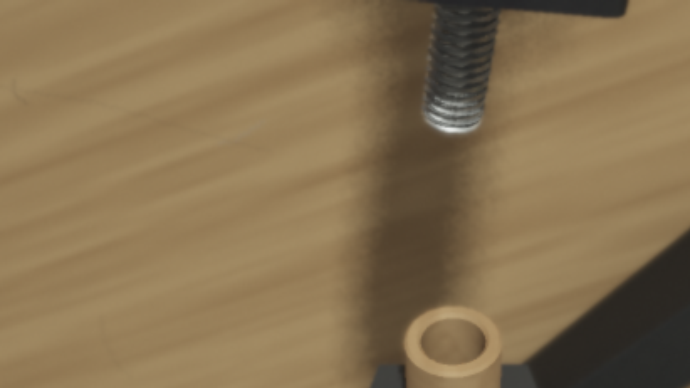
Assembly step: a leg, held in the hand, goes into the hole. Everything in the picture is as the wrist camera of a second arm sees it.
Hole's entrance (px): [453, 338]
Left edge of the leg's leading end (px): [420, 112]
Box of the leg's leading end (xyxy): [420, 98, 482, 134]
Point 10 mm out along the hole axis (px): [453, 272]
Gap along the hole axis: 28.1 mm
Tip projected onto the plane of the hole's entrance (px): [452, 329]
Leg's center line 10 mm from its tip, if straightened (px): [451, 14]

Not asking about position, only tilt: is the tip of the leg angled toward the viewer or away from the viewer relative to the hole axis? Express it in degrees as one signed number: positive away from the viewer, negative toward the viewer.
-1

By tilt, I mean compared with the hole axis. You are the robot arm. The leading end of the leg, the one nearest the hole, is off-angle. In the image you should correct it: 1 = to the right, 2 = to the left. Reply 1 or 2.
1

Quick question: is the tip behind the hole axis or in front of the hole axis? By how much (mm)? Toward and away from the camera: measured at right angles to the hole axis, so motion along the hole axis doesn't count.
Behind, 1.4 mm

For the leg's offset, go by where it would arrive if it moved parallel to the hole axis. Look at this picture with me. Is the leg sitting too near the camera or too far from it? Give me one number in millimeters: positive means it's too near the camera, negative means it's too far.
-1.4 mm
